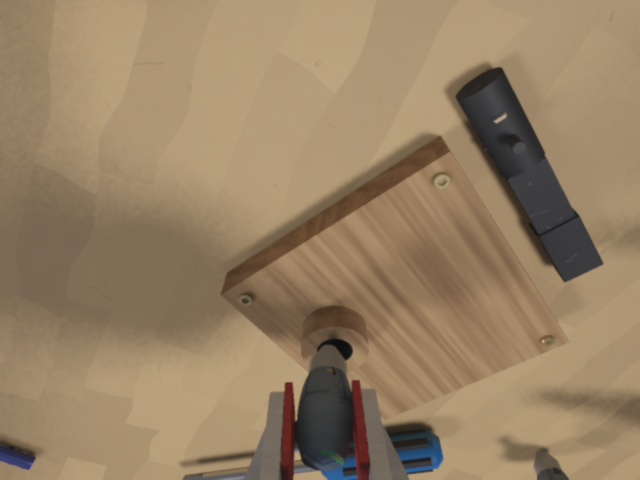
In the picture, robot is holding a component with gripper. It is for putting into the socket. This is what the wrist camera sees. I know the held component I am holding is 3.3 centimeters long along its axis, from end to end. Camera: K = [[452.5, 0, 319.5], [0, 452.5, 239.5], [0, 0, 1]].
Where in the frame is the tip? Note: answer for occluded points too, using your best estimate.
(329, 349)

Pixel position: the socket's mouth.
(334, 351)

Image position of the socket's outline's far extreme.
(335, 363)

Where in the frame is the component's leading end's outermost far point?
(329, 354)

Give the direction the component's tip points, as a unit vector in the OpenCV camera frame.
[0.06, -0.61, 0.79]

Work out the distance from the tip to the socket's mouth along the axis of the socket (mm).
2.8

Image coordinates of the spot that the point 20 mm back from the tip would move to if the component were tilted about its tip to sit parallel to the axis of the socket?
(329, 408)

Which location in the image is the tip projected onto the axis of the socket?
(335, 358)

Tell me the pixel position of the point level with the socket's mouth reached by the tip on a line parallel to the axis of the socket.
(328, 342)

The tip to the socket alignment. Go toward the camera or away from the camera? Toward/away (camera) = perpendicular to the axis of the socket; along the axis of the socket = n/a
Away

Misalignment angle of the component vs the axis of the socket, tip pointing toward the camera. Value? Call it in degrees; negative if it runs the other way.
4

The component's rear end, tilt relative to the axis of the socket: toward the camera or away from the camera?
Away
